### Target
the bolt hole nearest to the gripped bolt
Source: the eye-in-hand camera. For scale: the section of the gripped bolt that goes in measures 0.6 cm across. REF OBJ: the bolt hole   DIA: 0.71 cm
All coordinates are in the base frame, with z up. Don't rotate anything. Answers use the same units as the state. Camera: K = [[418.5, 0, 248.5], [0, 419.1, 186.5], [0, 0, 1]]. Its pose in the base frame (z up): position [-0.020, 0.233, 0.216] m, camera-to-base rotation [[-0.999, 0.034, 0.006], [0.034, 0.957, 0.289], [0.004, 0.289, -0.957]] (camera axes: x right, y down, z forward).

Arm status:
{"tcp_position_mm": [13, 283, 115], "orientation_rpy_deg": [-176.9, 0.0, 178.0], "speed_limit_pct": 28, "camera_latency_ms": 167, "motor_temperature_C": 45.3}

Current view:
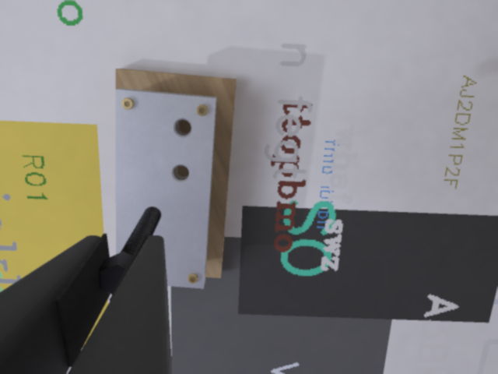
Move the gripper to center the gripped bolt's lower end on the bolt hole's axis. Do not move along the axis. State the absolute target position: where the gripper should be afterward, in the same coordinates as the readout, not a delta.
[11, 283, 115]
